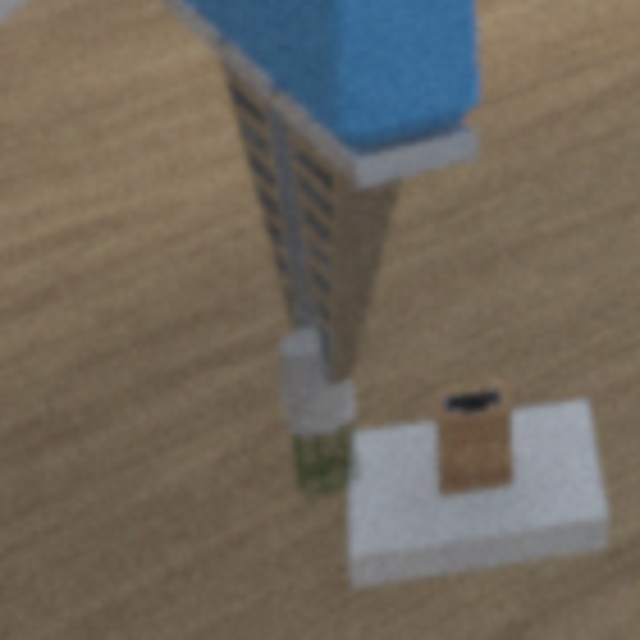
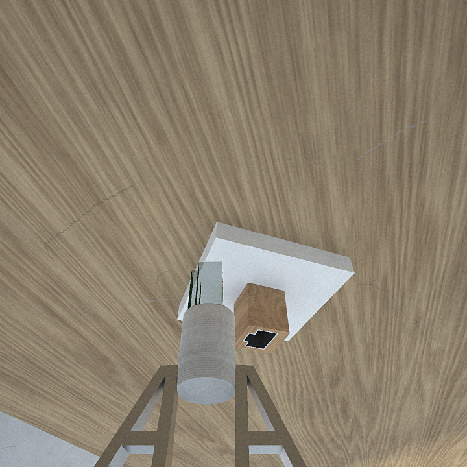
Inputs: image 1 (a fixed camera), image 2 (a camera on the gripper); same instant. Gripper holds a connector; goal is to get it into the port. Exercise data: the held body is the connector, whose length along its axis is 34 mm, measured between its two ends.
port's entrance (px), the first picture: [472, 400]
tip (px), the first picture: [329, 483]
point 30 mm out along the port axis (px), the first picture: [467, 280]
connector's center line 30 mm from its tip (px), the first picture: [313, 357]
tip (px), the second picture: [211, 275]
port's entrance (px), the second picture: [261, 339]
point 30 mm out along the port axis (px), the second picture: [266, 428]
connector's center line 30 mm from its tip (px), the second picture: [206, 374]
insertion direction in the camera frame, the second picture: [0.00, -0.70, 0.71]
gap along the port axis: 0.5 mm
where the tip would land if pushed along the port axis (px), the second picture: [211, 273]
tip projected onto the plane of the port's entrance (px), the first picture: [329, 485]
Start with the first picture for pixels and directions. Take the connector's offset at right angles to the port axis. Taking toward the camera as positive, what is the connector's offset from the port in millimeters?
28.8 mm
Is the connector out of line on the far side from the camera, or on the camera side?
On the camera side, 28.8 mm.
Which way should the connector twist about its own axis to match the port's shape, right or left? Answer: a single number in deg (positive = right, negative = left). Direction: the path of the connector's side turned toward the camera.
-20
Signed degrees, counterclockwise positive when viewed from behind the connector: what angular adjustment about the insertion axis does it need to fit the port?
-20
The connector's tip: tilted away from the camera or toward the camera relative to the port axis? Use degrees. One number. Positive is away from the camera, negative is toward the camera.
0
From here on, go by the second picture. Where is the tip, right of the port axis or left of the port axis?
left
